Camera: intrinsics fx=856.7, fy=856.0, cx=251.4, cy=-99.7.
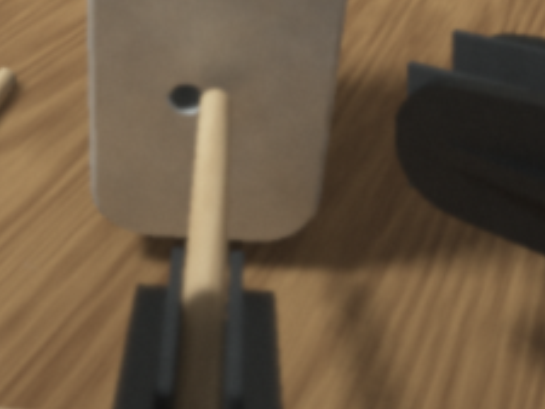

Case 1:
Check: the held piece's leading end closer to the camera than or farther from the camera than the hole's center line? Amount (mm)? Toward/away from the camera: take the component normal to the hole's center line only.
closer, 2.7 mm
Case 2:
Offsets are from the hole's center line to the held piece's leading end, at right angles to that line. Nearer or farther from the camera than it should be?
nearer
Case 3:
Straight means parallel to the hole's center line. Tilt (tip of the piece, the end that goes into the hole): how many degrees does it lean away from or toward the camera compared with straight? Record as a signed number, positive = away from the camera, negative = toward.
8°
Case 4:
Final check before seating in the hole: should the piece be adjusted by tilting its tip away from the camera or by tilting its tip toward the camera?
It should be adjusted by tilting its tip 8° toward the camera.
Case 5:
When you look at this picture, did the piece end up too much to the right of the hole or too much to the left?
right
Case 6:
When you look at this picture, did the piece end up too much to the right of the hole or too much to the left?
right
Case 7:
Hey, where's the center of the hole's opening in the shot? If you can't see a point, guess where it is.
[186, 99]
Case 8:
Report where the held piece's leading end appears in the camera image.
[216, 101]
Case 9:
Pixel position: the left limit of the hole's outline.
[169, 97]
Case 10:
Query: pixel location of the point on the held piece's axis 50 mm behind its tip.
[201, 363]
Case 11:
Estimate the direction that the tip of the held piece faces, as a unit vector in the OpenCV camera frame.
[-0.01, -0.32, 0.95]
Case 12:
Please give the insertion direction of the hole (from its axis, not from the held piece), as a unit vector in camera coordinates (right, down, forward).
[0.01, -0.44, 0.90]
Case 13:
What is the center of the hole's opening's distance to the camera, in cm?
14.4 cm
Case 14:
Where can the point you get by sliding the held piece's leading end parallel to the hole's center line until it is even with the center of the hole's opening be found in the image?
[216, 88]
